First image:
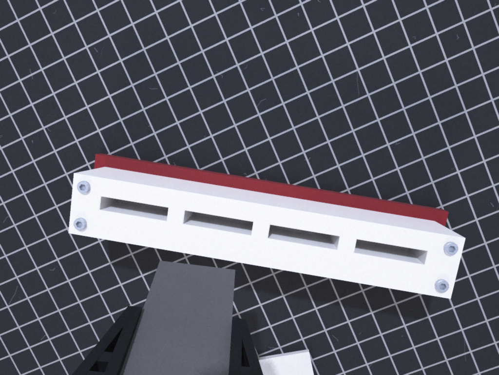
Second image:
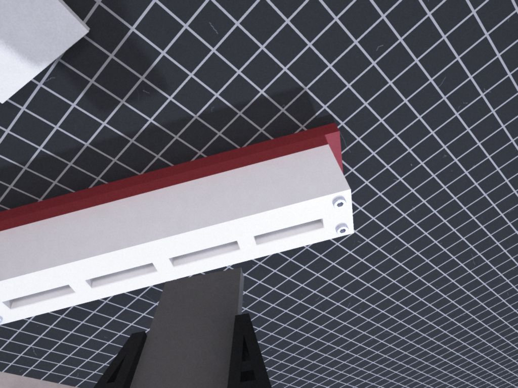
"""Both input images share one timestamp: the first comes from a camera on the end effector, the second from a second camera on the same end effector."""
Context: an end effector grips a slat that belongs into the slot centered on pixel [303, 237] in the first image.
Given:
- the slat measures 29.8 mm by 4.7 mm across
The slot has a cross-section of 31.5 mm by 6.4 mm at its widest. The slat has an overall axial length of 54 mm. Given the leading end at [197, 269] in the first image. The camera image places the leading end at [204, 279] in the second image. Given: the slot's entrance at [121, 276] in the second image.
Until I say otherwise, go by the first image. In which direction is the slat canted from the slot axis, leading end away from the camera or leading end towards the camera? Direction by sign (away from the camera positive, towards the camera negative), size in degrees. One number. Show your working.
Leading end at [197, 269]
30 mm back along its center line: [185, 326]
If it were straight, that would be at [179, 301]
The difference has a component of 25.8 px away from the camera
At about 2.89 px/mm, that's 25.8 / 2.89 = 8.9 mm
Its back end leans asin(8.9 / 30) = 17° that way, so its leading end points towards the camera
=> -17
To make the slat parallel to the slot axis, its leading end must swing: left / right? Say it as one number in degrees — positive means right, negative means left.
6
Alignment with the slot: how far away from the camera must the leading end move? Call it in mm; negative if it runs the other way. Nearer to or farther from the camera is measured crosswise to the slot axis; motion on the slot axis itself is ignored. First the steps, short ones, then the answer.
The first image: leading end at [197, 269], slot at [303, 237]
The second image: leading end at [204, 279], slot at [121, 276]
Let g be the gap along the axis, d the offset away from the first image's camera, and s the offset to the right in the first image
s ≈ -41.9 mm
In the first image it looks 1.5 mm out along the axis: 0.27 g + 0.87 d + 0.41 s = 1.5
In the second image it looks -0.4 mm out along the axis: 0.79 g - 0.54 d + 0.29 s = -0.4
Solving: g = 24.4 mm, d = 13.9 mm
=> -13.9
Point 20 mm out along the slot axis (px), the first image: [307, 250]
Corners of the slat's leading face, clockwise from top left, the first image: [160, 260], [235, 269], [233, 278], [159, 269]
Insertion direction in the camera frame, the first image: [0.06, -0.14, 0.99]
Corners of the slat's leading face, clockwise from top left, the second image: [165, 281], [241, 267], [244, 276], [169, 290]
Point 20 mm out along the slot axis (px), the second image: [116, 314]
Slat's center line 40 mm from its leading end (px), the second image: [187, 364]
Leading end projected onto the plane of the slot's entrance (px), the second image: [201, 233]
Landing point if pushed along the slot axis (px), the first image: [207, 251]
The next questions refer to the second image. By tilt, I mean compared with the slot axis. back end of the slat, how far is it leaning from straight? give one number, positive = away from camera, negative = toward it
-14°
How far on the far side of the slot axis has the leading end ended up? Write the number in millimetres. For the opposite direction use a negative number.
-28.6
